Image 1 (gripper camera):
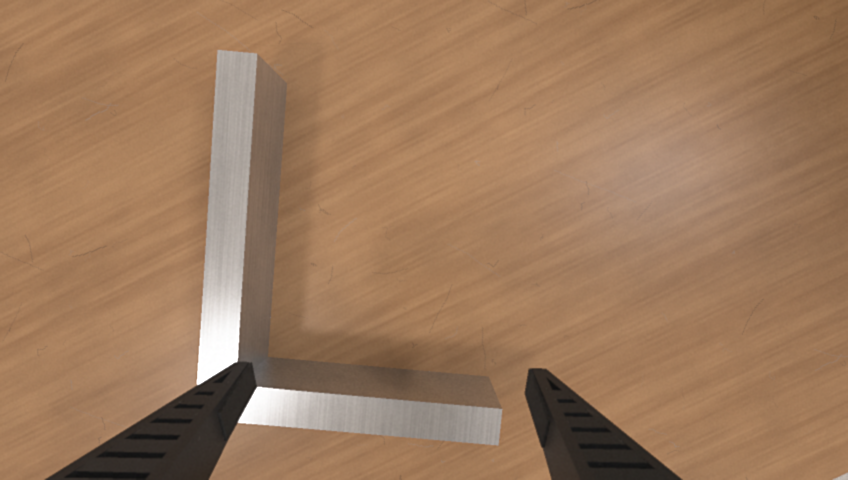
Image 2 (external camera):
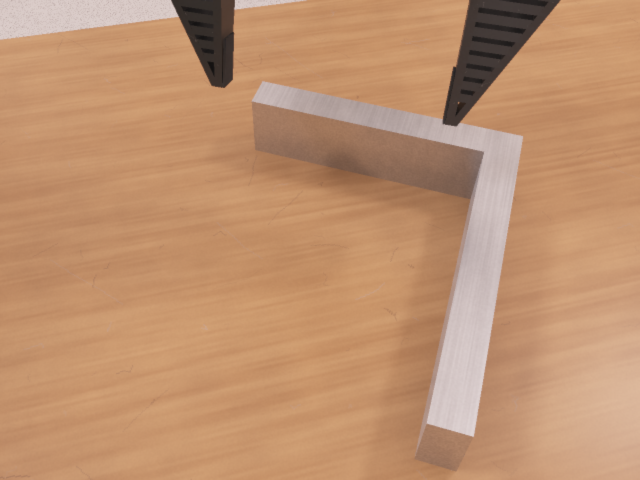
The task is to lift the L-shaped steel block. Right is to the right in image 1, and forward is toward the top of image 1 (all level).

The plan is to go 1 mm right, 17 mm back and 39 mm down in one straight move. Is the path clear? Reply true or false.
false
